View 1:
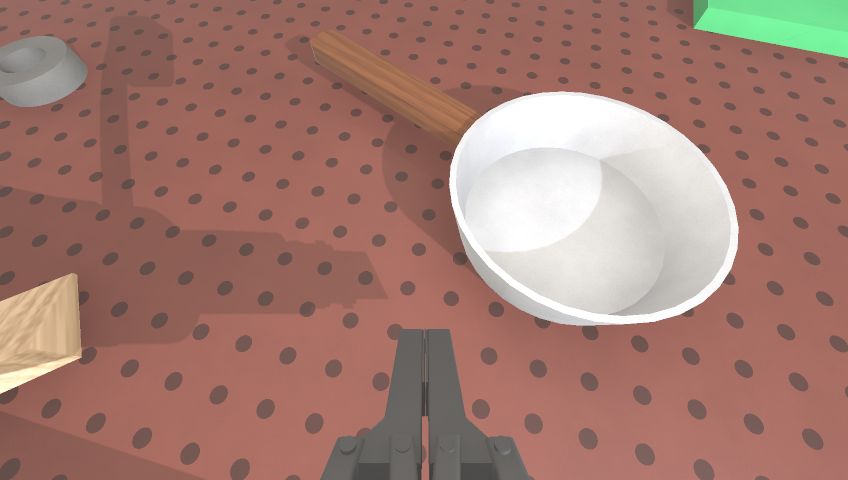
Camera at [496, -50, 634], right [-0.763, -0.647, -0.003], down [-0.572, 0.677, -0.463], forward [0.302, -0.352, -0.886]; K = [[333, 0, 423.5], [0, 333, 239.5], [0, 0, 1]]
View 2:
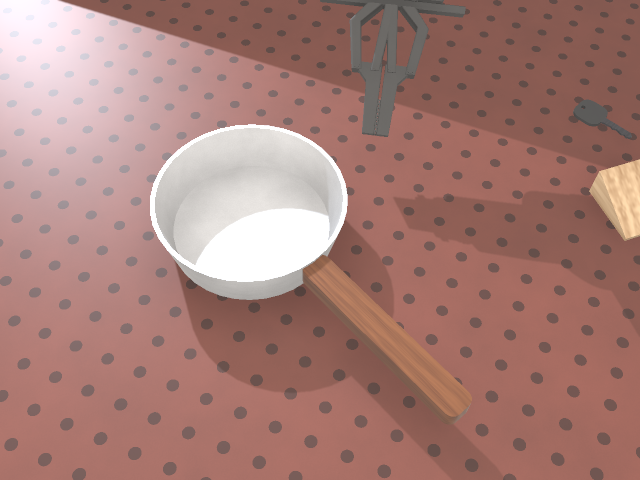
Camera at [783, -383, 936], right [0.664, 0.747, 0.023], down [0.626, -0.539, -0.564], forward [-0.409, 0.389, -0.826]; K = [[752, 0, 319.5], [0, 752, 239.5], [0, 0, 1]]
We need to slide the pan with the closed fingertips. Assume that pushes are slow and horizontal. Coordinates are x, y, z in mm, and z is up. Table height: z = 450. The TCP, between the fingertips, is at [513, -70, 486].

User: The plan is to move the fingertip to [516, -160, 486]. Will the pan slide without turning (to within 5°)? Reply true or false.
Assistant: true
